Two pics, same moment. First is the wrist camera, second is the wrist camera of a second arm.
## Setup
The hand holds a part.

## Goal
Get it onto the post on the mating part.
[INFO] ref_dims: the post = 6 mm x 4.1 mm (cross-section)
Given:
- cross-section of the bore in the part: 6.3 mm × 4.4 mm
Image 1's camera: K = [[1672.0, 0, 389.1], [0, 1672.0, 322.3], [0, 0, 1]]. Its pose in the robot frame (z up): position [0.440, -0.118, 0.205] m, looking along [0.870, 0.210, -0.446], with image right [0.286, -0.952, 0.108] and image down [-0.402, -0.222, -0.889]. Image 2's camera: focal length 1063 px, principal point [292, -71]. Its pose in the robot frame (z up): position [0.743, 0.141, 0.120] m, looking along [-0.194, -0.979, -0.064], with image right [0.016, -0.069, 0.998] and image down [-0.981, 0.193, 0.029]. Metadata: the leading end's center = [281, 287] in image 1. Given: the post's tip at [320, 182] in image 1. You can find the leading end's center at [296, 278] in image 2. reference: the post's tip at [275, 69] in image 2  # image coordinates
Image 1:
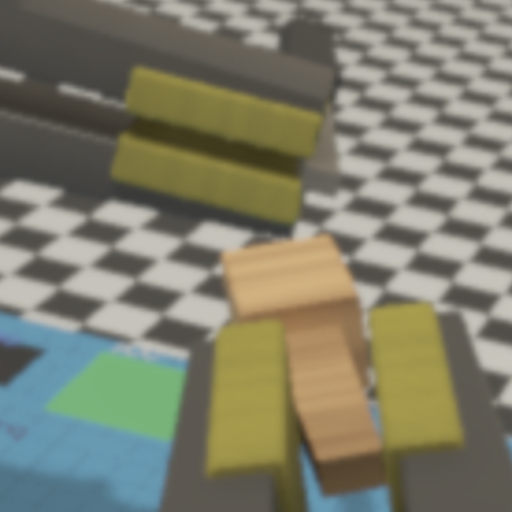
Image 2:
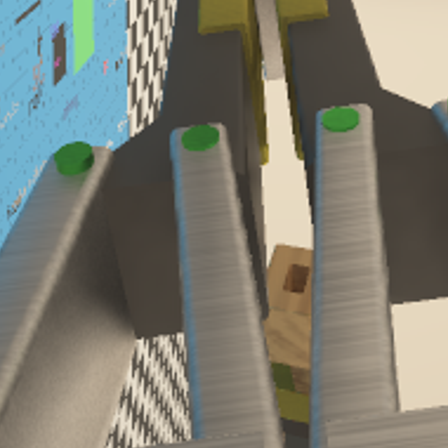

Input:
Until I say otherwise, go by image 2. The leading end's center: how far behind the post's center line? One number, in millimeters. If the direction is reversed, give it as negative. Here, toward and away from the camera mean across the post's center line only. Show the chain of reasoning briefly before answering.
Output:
Image 2: leading end at [296, 278], post at [275, 69]
Image 1: leading end at [281, 287], post at [320, 182]
Let g be the gap along the axis, d the offset away from image 2's camera, and s the offset to the right in image 2
s ≈ -1.7 mm
In image 2 it looks 42.2 mm out along the axis: 0.79 g - 0.62 d = 42.2
In image 1 it looks -6.7 mm across the axis (right is positive): 0.93 d + 0.36 s = -6.7
Solving: g = 48.3 mm, d = -6.5 mm
=> -6.5
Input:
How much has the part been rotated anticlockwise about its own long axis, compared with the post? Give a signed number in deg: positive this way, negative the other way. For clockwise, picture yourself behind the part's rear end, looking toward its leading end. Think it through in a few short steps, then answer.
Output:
Across its leading end, its midline runs from [265, 272] to [327, 284]
Matched to the post, that would run from [264, 282] to [328, 274]
So it's rolled about 20° anticlockwise
=> 20
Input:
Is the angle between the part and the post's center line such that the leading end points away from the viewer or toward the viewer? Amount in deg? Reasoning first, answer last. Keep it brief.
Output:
Leading end at [296, 278]
30 mm back along its center line: [307, 356]
If it were straight, that would be at [310, 373]
The difference has a component of 16.6 px away from the viewer
At about 3.94 px/mm, that's 16.6 / 3.94 = 4.2 mm
Its rear end leans asin(4.2 / 30) = 8° that way, so its leading end points toward the viewer
=> toward, 8°
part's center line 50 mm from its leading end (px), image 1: [349, 464]
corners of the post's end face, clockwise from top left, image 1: [305, 166], [342, 174], [336, 198], [299, 190]
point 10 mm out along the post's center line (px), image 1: [322, 201]
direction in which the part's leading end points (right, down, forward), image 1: [-0.20, -0.40, 0.90]
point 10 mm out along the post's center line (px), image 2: [281, 110]
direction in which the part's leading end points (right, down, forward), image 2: [-0.09, -0.78, -0.63]
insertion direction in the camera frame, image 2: [-0.10, -0.85, -0.51]
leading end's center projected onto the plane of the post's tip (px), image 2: [269, 93]
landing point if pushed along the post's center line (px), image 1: [278, 182]
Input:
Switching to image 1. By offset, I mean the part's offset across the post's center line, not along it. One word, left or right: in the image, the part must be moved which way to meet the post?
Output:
right
